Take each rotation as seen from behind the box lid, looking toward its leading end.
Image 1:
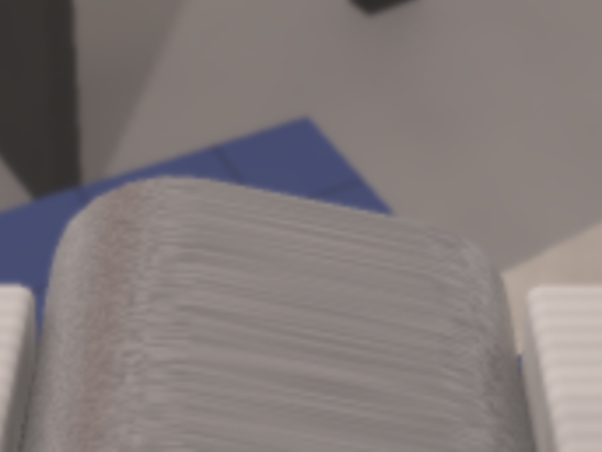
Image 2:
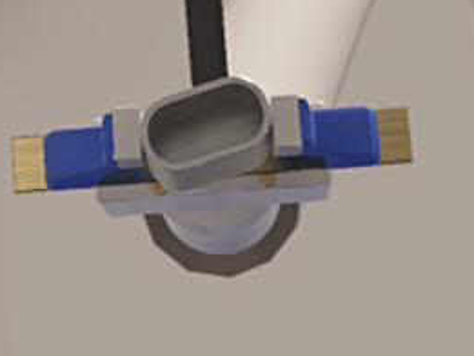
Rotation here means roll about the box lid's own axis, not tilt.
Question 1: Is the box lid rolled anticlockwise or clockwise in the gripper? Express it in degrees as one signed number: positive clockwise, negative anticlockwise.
14.0

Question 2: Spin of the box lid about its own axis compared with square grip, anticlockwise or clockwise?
clockwise
